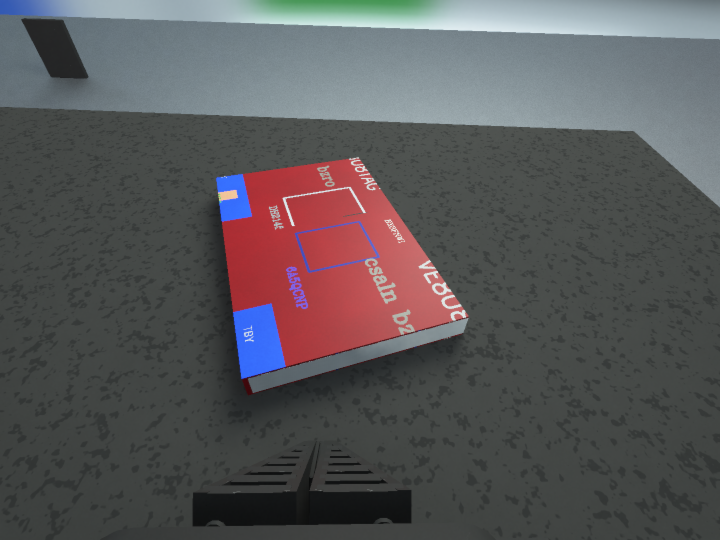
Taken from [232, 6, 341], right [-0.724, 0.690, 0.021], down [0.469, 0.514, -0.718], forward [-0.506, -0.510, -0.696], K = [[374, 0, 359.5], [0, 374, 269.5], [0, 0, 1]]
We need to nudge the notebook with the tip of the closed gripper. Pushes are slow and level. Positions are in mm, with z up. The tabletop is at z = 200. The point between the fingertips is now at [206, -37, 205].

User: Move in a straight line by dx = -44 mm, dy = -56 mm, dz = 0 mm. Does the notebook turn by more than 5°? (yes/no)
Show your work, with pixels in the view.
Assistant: The push goes from [320, 455] to [316, 299].
In the view, it goes mostly up.
The center of mass is at [318, 242].
The push's line passes through the center of mass.
Pushing up, through the center of mass, slides it with almost no turn.
Answer: no

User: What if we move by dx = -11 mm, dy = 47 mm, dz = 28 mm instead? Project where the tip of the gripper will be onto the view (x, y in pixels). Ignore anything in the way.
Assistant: [474, 529]
